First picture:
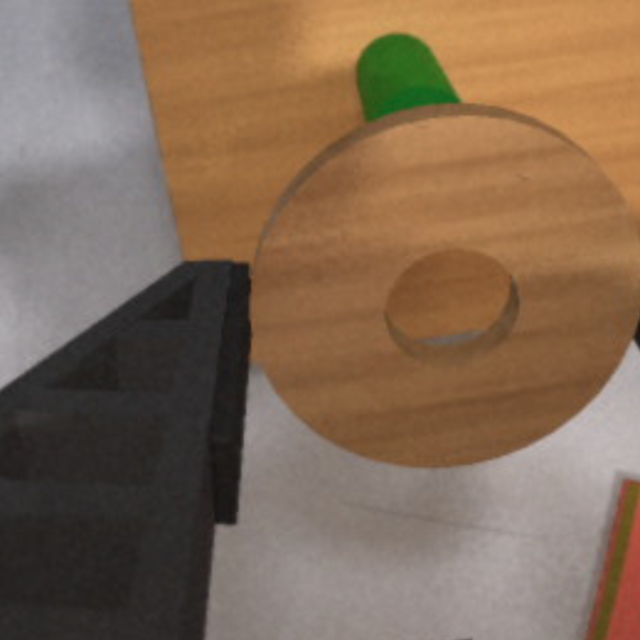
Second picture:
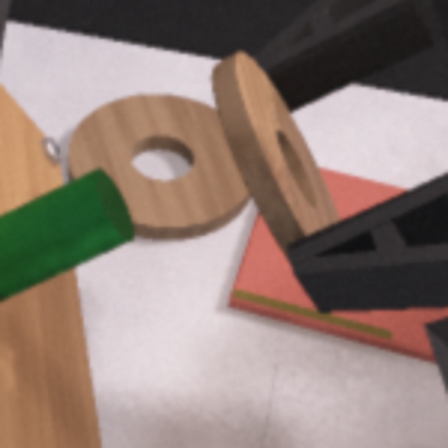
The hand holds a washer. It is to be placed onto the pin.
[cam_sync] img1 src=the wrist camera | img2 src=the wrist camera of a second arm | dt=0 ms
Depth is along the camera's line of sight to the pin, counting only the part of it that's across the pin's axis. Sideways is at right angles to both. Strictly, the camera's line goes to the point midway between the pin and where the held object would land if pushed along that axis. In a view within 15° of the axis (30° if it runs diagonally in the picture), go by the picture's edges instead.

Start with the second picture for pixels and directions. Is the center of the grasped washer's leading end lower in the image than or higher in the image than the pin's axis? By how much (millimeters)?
Lower, 7 mm
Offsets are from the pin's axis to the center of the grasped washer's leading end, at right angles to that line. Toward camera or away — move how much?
5 mm toward the camera.
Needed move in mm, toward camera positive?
5 mm
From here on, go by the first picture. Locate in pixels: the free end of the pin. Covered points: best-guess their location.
[421, 135]
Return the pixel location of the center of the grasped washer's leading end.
[446, 289]
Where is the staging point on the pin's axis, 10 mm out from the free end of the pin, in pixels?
[432, 164]
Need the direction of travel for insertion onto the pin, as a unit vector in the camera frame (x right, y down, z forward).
[0.00, -0.36, 0.93]
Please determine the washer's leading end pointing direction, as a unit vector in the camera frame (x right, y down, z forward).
[0.00, -0.36, 0.93]
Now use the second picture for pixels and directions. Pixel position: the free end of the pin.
[114, 204]
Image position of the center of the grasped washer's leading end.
[271, 180]
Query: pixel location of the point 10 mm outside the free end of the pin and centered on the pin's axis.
[171, 177]
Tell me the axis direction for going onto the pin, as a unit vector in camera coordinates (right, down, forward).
[-0.85, 0.44, 0.28]
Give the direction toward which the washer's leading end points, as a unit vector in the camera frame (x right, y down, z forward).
[-0.85, 0.44, 0.28]
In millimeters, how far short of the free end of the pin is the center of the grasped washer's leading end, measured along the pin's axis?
23 mm
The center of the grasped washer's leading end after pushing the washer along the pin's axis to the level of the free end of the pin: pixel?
[142, 240]
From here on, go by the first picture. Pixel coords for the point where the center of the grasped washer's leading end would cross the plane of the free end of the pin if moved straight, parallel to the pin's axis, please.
[419, 202]
